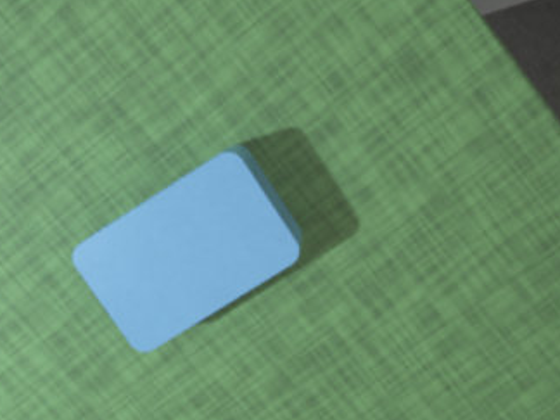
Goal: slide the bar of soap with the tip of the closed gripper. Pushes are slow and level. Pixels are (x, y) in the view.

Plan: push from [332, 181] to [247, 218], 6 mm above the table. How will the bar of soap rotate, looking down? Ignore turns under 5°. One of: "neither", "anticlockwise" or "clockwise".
neither
